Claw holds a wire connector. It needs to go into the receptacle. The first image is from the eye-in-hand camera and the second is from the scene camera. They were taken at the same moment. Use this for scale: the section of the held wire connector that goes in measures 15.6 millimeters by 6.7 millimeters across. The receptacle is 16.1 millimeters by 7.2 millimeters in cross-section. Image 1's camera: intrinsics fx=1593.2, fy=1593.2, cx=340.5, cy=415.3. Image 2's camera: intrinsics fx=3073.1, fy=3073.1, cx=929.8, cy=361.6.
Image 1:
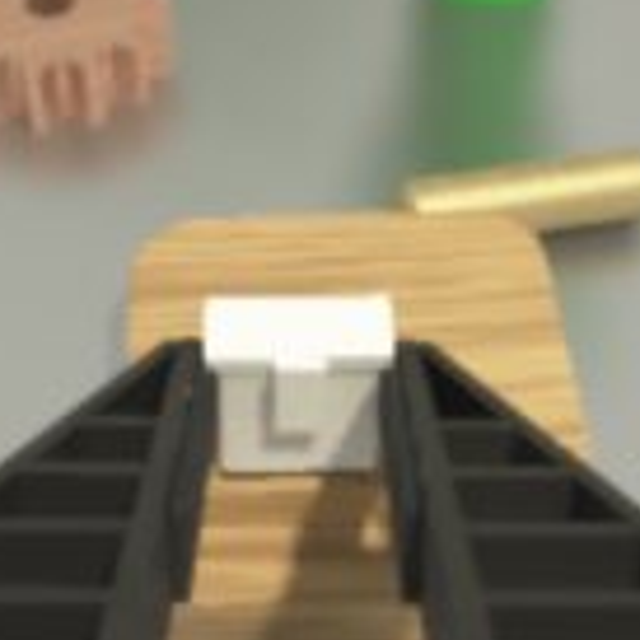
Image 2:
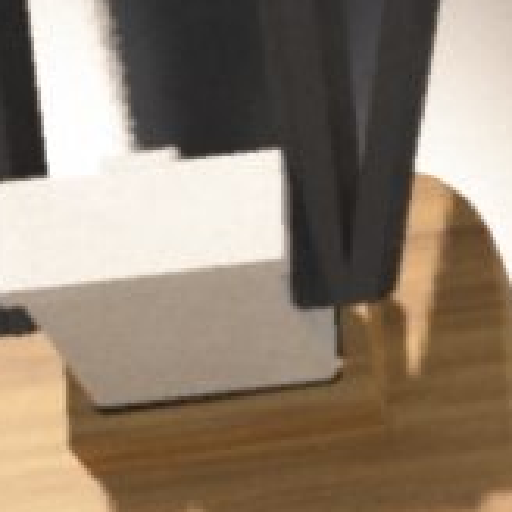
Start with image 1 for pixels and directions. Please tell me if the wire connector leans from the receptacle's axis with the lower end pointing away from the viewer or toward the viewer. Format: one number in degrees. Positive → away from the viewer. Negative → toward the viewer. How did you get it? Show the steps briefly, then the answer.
Lower end at [297, 446]
10 mm back along its center line: [298, 382]
If it were straight, that would be at [296, 379]
The difference has a component of 3.5 px toward the viewer
At about 7.57 px/mm, that's 3.5 / 7.57 = 0.5 mm
Its top leans asin(0.5 / 10) = 3° that way, so its lower end points away from the viewer
So: 3

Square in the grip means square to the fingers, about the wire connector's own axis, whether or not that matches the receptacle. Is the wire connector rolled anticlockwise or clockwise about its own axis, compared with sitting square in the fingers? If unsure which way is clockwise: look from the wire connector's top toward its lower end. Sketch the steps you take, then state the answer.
Across its lower end, its midline runs from [220, 447] to [374, 444]
Square in the fingers, that would run from [220, 445] to [374, 446]
So it's rolled about 2° anticlockwise
So: Anticlockwise

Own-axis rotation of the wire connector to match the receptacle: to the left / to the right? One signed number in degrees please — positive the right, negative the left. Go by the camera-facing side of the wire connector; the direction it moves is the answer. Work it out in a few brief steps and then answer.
Across its lower end, its midline runs from [220, 447] to [374, 444]
Matched to the receptacle, that would run from [220, 449] to [374, 443]
So it's rolled about 2° to the left
So: 2

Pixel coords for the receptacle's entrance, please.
[297, 448]

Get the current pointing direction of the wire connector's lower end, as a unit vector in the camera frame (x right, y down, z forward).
[-0.03, 0.63, 0.78]

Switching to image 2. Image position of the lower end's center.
[215, 347]

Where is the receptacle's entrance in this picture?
[216, 348]

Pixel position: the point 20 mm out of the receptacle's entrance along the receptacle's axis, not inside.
[133, 221]

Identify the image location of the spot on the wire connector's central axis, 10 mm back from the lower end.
[173, 279]

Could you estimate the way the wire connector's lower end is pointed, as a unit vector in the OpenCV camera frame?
[0.05, 0.41, 0.91]

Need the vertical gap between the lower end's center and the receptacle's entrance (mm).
0.4

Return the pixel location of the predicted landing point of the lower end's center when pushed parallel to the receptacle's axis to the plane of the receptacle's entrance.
[216, 349]

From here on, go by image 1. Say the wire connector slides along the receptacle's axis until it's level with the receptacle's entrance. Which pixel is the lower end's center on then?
[297, 448]

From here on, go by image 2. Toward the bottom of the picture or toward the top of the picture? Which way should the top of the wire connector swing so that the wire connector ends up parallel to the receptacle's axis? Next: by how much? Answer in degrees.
3 deg down
